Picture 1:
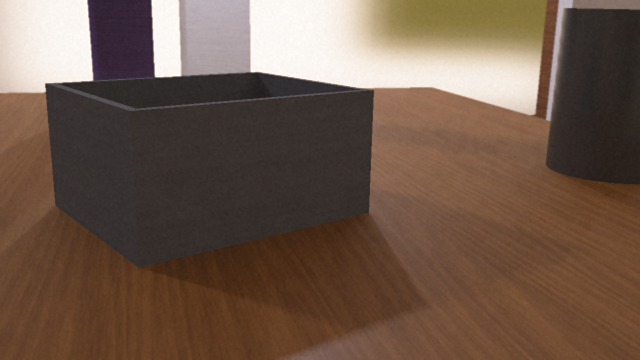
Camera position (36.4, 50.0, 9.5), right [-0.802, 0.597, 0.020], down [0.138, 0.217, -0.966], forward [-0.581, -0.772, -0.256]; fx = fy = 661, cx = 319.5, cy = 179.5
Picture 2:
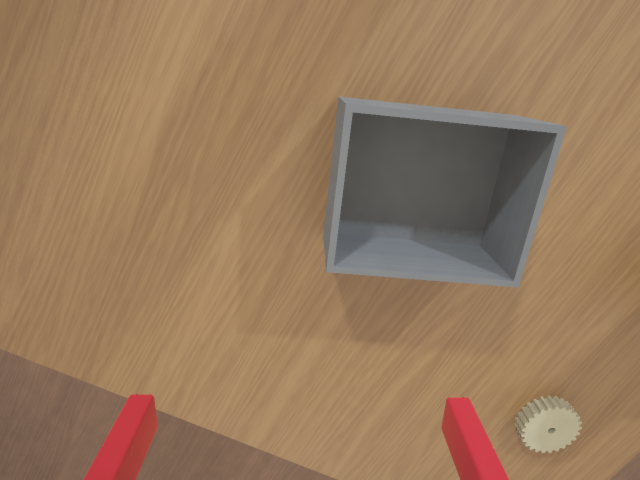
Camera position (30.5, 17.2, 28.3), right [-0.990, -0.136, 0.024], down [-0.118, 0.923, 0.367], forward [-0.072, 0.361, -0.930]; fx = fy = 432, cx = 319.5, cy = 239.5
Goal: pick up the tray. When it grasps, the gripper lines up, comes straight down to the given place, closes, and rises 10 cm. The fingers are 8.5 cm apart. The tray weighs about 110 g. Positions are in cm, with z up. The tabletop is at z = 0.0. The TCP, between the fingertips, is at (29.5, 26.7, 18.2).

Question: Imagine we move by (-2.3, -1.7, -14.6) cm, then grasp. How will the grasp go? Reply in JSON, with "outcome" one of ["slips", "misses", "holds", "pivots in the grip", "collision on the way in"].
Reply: {"outcome": "holds"}
